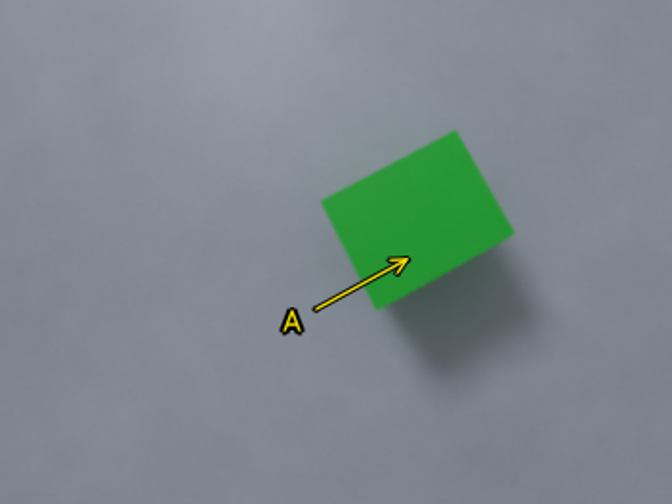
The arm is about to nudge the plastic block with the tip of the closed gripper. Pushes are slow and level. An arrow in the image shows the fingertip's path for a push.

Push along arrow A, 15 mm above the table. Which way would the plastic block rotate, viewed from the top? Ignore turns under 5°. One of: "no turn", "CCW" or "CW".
CCW

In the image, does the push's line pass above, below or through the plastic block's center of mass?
Below it

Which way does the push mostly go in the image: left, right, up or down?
right

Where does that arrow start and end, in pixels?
From [315, 309] to [406, 259]
